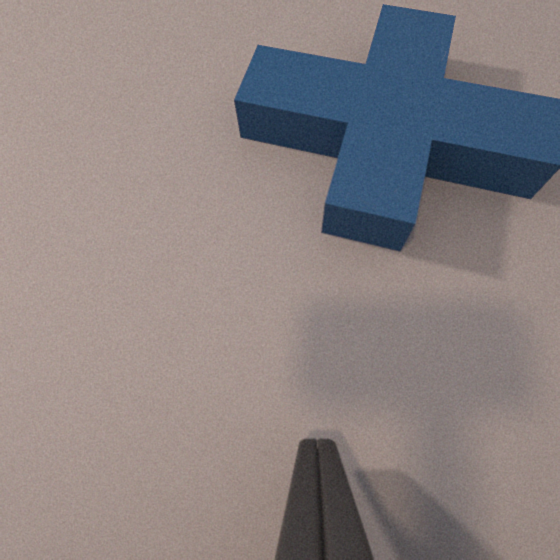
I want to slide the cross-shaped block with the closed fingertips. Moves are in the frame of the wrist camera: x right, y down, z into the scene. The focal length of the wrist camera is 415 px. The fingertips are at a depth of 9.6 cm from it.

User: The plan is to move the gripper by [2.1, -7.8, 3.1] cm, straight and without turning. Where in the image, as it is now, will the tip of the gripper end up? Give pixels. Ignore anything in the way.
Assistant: [375, 148]

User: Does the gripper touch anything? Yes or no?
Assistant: Yes
